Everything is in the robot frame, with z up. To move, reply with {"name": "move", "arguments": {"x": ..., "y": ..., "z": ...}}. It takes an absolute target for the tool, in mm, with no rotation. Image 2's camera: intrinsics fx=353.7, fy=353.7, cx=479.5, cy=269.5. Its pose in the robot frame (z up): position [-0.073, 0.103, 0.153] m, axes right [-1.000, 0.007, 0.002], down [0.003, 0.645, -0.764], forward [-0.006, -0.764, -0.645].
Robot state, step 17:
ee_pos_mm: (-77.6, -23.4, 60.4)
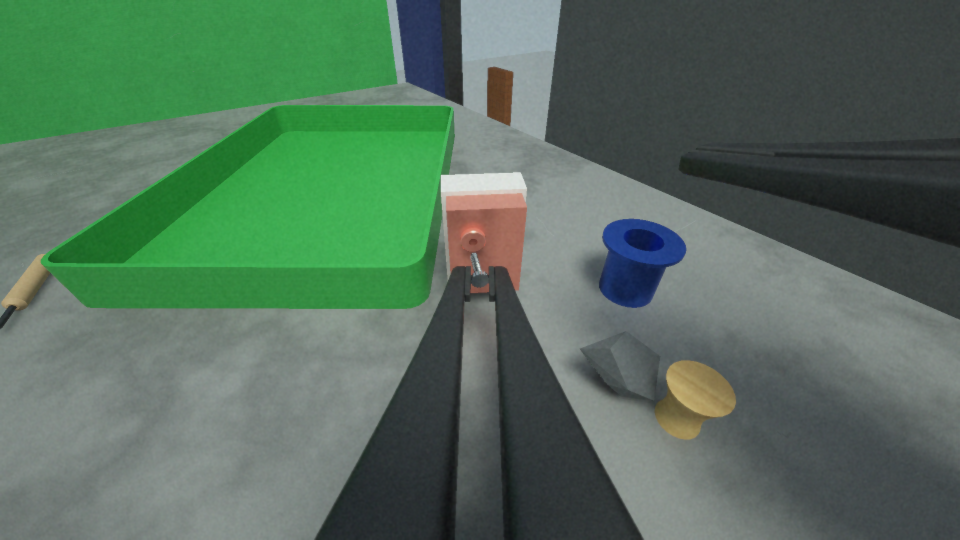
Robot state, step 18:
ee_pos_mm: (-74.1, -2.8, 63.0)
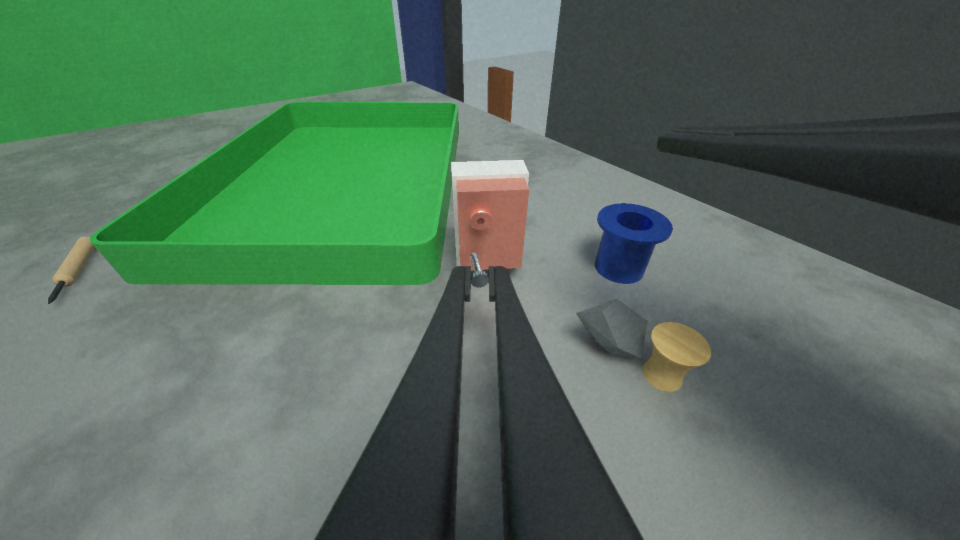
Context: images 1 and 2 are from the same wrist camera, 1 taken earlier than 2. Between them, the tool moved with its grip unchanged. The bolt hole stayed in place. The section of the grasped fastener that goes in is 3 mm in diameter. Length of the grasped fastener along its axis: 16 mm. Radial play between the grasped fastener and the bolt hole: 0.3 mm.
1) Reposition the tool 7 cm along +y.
{"name": "move", "arguments": {"x": -74.1, "y": 67.2, "z": 63.0}}
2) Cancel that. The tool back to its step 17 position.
{"name": "move", "arguments": {"x": -77.6, "y": -23.4, "z": 60.4}}
